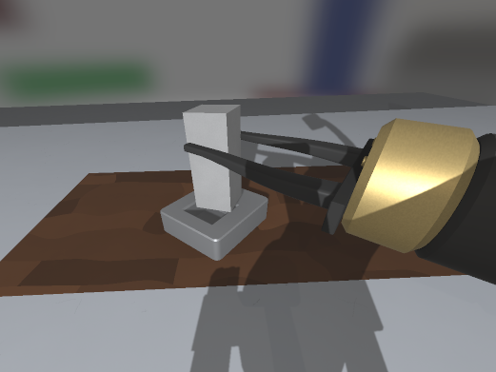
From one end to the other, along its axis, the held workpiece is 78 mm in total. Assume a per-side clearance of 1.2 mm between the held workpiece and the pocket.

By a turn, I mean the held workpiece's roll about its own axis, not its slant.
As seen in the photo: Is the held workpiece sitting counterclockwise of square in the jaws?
Yes
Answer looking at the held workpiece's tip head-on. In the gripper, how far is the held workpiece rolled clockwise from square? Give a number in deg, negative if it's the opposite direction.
+16
